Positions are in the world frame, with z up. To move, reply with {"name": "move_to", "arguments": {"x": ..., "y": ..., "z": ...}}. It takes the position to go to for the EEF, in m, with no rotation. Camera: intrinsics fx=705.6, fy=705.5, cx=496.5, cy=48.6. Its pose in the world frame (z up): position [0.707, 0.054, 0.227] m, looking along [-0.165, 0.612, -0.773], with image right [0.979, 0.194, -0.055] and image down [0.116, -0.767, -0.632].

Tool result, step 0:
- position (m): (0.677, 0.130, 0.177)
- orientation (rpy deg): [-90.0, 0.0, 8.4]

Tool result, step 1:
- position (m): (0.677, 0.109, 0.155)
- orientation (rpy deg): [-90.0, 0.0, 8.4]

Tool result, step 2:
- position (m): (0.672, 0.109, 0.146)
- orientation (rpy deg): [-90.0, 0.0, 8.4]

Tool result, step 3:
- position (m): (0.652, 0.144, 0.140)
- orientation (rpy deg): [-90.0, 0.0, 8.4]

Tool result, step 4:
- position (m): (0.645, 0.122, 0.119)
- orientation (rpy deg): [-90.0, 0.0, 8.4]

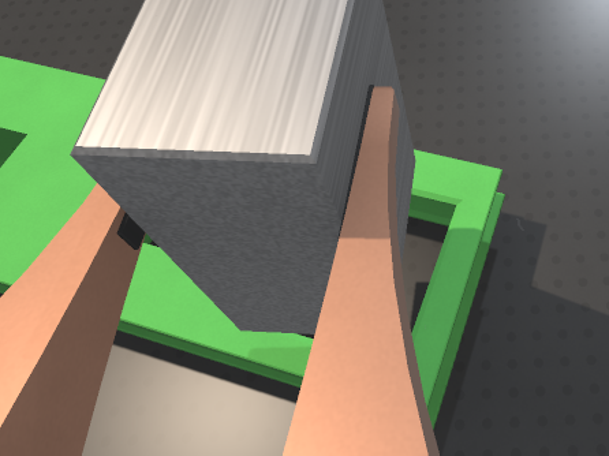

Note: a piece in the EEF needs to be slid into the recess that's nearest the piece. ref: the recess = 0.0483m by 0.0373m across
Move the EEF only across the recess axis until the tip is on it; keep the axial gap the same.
{"name": "move_to", "arguments": {"x": 0.646, "y": 0.129, "z": 0.119}}
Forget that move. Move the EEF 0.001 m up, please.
{"name": "move_to", "arguments": {"x": 0.645, "y": 0.122, "z": 0.120}}
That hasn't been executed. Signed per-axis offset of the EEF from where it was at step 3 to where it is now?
(-0.007, -0.022, -0.021)
